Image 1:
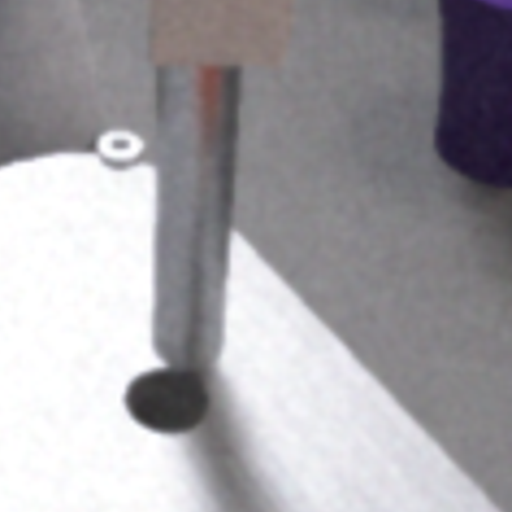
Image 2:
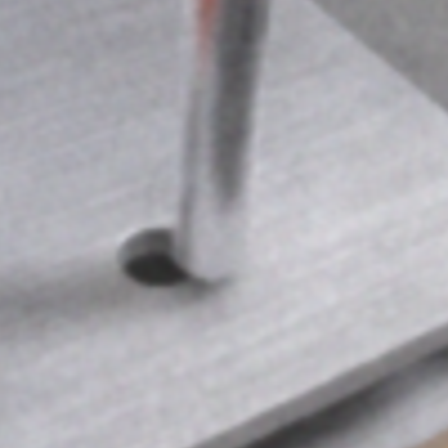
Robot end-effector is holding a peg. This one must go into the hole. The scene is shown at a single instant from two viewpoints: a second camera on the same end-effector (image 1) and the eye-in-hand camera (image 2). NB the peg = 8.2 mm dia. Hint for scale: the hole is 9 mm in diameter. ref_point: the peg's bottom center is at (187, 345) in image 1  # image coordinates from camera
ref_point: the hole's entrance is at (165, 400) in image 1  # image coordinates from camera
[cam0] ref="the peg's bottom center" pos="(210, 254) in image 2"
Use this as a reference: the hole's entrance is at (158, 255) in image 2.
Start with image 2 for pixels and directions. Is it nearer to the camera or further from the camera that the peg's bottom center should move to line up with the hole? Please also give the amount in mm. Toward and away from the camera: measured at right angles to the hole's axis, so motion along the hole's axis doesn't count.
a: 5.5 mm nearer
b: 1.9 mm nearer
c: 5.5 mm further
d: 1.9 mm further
d
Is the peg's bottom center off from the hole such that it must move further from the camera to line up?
yes
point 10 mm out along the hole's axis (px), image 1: (168, 332)
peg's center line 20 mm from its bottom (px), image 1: (193, 204)
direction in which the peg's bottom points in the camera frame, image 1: [0.02, 0.86, 0.51]
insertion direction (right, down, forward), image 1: [0.02, 0.86, 0.51]
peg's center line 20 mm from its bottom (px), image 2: (220, 106)
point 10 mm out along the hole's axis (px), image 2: (161, 185)
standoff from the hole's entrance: 2.7 mm
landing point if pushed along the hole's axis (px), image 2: (209, 272)
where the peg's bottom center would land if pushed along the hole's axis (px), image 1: (186, 363)
